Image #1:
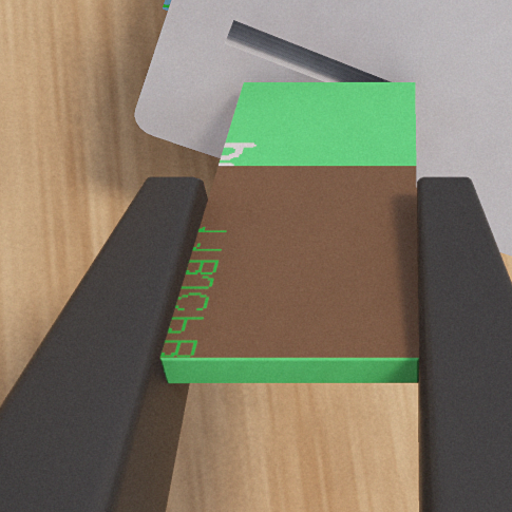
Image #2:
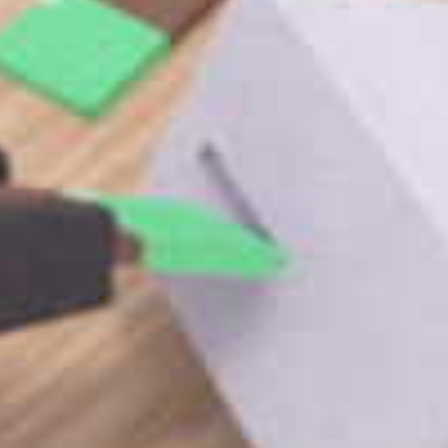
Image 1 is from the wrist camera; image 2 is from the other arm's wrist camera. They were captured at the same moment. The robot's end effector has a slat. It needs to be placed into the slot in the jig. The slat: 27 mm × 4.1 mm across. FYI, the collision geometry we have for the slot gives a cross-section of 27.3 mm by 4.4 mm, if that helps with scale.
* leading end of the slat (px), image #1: (330, 92)
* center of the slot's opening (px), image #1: (312, 64)
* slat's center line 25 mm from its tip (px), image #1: (317, 187)
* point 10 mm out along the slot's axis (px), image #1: (310, 98)
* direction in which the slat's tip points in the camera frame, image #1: [0.00, -0.63, 0.78]
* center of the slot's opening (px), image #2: (239, 209)
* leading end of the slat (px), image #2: (233, 239)
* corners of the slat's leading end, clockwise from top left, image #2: (190, 202), (284, 251), (278, 278), (185, 228)
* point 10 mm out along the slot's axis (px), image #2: (184, 206)
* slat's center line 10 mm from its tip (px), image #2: (175, 234)
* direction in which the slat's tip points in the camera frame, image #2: [0.77, -0.02, 0.64]
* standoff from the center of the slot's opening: 2 mm
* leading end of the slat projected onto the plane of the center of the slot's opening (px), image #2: (244, 239)
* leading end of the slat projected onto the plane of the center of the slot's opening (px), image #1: (330, 85)
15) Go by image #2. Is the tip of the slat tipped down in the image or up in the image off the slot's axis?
down
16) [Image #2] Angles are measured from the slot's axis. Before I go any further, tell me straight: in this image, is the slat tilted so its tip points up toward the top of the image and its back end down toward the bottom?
No
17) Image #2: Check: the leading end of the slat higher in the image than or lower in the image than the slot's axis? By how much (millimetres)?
4 mm lower
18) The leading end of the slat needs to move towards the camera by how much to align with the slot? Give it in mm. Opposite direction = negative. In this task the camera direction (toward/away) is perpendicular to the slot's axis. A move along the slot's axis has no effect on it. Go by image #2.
-2
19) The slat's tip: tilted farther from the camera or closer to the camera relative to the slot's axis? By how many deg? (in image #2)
3° closer
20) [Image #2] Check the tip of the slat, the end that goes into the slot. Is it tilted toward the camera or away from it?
Toward the camera
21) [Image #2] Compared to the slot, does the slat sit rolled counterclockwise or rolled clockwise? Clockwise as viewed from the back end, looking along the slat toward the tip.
counterclockwise
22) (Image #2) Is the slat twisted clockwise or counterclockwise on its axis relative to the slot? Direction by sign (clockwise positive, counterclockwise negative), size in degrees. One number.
-26
